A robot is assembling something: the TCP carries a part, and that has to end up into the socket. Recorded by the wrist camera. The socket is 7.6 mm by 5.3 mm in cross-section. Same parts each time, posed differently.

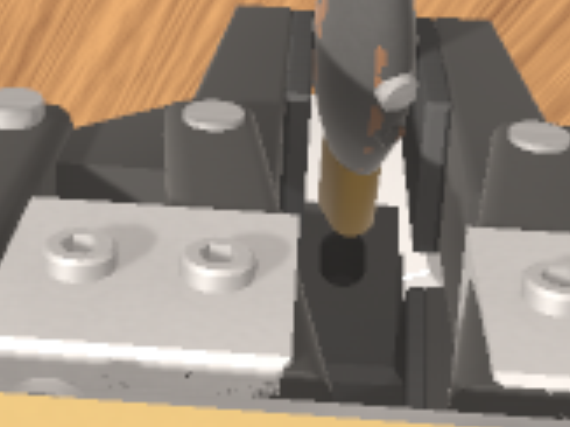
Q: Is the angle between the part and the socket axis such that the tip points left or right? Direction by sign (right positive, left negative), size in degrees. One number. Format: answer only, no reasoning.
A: -2.0

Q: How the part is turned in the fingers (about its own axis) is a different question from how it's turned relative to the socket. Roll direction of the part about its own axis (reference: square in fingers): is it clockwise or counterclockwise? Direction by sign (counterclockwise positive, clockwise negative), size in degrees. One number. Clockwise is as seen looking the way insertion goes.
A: 28.8

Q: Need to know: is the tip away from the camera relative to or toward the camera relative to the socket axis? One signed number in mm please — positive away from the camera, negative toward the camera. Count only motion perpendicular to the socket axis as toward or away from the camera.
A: 0.1

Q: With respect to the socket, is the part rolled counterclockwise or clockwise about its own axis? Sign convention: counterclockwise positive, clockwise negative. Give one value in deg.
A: 28.8

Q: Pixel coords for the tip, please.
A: (345, 208)

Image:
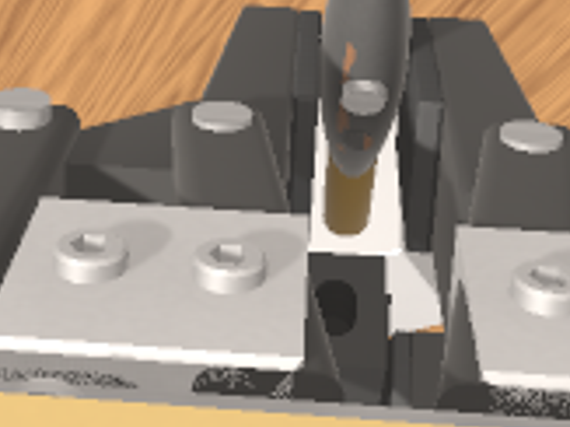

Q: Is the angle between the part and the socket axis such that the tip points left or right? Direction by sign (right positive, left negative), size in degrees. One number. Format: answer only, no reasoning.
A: 0.0

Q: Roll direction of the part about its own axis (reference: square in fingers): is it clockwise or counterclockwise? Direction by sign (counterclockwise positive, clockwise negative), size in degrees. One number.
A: 0.0

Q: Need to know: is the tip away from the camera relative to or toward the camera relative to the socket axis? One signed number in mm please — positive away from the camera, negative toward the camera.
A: 0.0

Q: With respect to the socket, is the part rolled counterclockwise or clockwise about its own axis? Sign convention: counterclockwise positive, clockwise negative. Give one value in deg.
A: 0.0

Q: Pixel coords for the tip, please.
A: (346, 208)

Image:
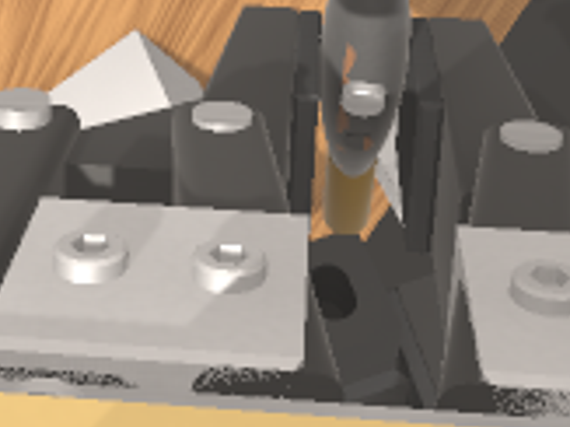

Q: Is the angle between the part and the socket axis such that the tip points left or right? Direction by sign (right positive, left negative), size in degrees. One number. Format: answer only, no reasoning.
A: 0.0

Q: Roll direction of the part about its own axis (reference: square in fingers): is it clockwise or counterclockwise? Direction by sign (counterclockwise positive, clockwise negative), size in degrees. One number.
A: 0.0

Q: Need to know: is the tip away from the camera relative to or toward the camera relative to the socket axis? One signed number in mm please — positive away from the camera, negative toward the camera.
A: -1.1

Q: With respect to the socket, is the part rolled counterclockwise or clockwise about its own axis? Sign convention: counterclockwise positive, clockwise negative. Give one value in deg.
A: -24.0

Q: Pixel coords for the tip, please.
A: (346, 206)

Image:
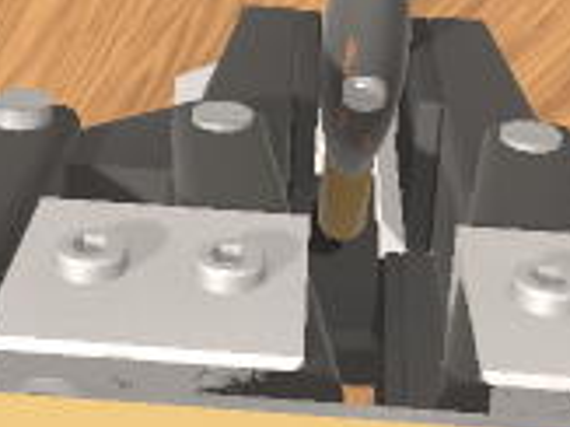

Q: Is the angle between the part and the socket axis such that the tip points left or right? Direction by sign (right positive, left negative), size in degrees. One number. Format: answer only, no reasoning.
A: -0.9

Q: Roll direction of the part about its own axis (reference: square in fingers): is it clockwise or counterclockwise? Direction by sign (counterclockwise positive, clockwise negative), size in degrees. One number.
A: 0.0

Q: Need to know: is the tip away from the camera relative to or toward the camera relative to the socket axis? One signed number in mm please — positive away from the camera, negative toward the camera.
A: -4.0

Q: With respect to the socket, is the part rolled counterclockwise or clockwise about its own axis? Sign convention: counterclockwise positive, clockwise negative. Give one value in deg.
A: -2.1

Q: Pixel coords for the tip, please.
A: (341, 211)

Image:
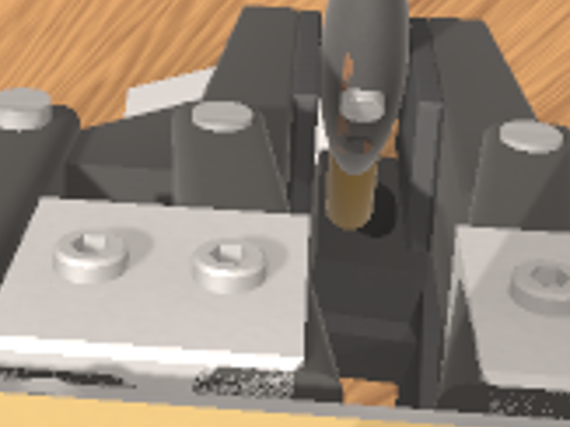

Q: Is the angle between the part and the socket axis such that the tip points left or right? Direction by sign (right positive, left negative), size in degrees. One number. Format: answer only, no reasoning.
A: 5.6

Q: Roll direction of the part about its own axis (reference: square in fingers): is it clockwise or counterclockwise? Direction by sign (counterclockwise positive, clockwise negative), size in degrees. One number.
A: -0.2

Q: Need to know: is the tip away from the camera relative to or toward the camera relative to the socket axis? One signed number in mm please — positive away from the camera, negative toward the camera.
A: -2.2

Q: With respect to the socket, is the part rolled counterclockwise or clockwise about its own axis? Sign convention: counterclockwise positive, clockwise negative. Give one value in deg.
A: 0.0

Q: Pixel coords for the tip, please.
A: (349, 200)

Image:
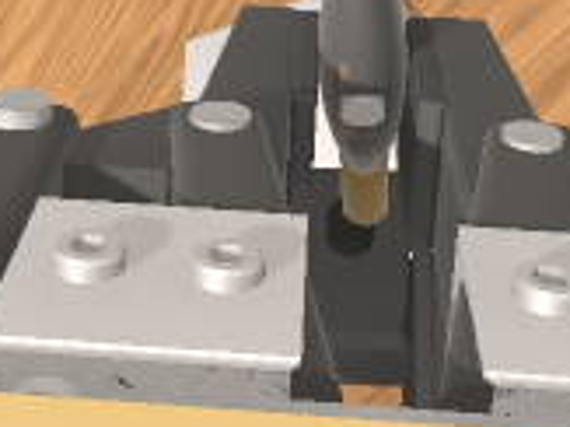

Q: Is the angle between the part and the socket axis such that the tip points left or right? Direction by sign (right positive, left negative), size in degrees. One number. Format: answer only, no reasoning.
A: 4.1

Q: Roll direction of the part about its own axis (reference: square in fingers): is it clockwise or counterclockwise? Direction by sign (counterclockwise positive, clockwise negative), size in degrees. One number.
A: 2.0

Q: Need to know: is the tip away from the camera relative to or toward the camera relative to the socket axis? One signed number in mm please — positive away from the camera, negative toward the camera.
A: 1.7

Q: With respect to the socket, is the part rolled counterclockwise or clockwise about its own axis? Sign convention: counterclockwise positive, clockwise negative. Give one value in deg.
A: -0.2

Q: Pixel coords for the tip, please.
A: (365, 196)

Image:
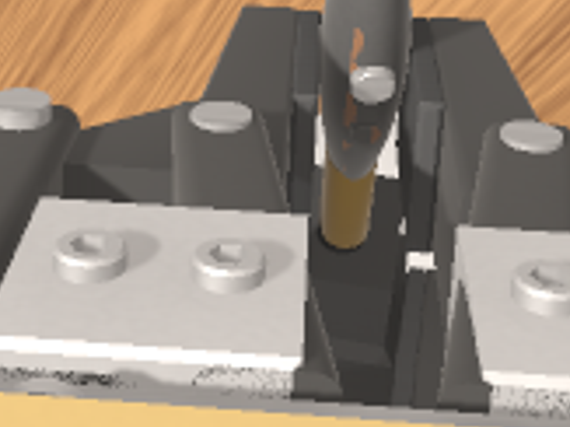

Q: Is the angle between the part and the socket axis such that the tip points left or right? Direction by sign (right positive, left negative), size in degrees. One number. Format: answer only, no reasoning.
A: 0.0

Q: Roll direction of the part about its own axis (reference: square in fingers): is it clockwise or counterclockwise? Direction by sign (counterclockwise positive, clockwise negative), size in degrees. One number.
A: 6.2

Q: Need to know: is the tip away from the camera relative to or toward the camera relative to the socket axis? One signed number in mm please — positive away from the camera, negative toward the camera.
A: 0.0

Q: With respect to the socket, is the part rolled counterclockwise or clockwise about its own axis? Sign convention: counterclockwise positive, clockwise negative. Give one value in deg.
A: 12.4

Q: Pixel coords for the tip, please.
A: (343, 220)

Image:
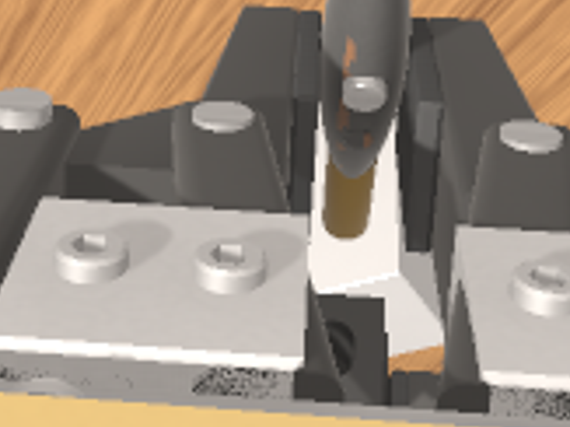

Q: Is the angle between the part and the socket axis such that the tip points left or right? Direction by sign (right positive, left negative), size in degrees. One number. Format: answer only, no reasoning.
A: 0.0

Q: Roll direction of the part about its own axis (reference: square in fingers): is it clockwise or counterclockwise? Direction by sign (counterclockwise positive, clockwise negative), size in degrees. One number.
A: 0.0

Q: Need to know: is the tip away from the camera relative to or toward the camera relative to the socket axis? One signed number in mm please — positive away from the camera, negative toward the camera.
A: 2.1

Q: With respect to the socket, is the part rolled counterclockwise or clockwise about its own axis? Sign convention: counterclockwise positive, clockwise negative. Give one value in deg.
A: 0.0

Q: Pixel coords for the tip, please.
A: (345, 212)
